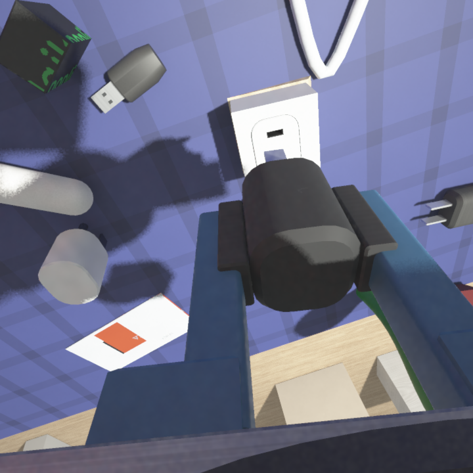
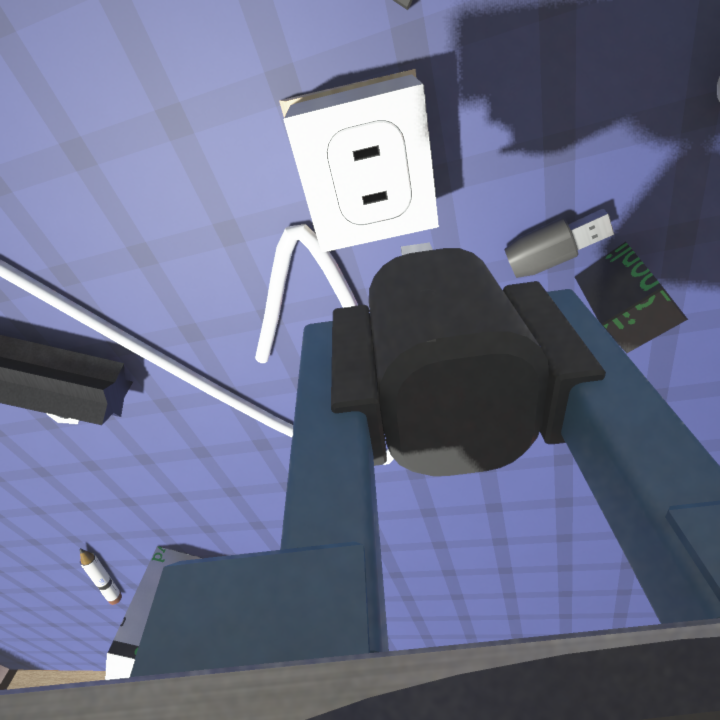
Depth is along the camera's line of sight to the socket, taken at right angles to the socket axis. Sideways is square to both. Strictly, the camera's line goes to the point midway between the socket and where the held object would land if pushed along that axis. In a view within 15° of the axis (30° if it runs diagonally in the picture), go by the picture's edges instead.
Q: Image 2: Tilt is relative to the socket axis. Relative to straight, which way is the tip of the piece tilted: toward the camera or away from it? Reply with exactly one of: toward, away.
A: away
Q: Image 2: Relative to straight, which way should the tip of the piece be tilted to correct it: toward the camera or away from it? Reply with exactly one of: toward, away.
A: toward
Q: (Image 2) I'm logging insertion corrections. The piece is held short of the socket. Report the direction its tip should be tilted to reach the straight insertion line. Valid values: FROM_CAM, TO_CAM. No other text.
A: TO_CAM
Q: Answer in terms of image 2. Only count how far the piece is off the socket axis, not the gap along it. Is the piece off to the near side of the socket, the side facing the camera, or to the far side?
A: far
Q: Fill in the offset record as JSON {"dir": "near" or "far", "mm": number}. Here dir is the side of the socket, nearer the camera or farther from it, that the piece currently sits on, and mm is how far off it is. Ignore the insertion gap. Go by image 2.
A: {"dir": "far", "mm": 10.9}
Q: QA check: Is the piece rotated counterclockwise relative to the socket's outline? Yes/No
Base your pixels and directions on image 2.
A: No
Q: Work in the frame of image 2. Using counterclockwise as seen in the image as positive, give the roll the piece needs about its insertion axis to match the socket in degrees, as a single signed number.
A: 4
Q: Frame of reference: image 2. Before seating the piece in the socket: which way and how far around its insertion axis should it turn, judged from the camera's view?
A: counterclockwise 4°
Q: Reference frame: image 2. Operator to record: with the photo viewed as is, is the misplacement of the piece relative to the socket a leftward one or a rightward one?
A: Rightward
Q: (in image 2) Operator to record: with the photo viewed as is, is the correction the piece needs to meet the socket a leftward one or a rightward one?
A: Leftward
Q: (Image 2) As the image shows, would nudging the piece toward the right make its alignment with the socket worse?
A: Yes
